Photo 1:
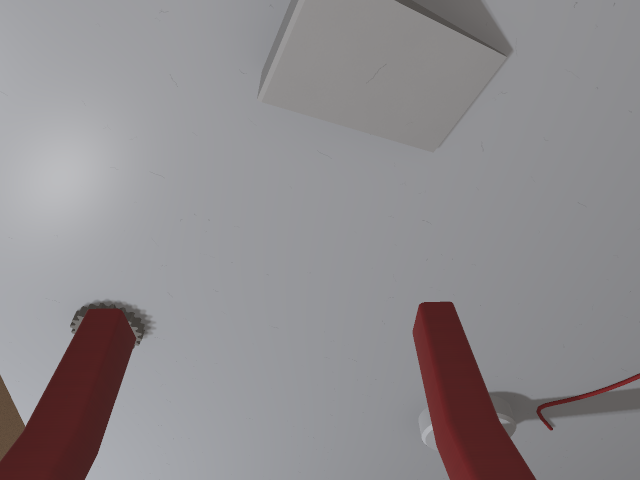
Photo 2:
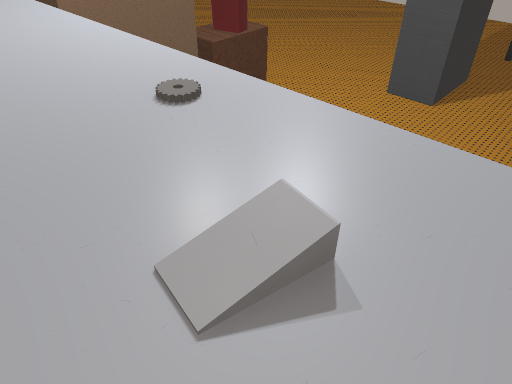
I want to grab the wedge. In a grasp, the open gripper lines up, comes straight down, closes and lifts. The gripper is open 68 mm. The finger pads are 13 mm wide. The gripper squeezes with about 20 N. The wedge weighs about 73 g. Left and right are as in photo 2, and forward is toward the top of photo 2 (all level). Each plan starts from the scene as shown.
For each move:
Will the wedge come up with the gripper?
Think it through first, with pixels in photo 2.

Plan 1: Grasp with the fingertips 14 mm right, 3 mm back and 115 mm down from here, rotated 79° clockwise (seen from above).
Open fingertips: [236, 191] and [338, 211]
Their height above the table: 18 mm
Way in: clear.
The fingers overlap it by 11 mm from their tips.
They only catch its edge, so the first finger pushes it aside.
Answer: No

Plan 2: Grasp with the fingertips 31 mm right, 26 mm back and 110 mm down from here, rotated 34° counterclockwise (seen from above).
Open fingertips: [306, 185] and [331, 260]
Their height above the table: 23 mm
Way in: clear.
The fingers overlap it by 6 mm from their tips.
They meet a corner or a slope.
That's too steep for friction to hold.
Answer: No
